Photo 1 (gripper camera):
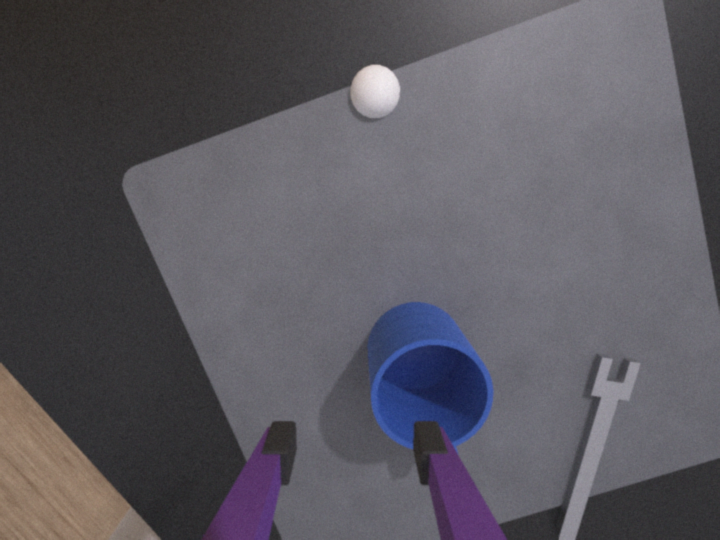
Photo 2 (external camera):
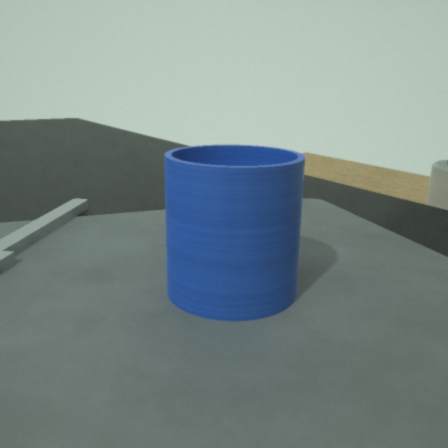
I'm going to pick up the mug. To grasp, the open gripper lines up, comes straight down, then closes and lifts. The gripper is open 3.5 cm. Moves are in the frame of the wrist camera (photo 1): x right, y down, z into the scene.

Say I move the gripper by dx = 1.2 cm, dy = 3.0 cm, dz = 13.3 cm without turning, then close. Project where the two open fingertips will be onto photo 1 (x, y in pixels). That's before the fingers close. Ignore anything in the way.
[347, 400] and [405, 400]

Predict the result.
It's held firmly, and lifts cleanly.

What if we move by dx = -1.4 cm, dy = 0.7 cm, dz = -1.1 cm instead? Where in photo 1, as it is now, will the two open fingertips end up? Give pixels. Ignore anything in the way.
[240, 474] and [367, 474]

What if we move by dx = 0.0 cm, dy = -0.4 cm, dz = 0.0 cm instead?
[296, 423] and [413, 423]
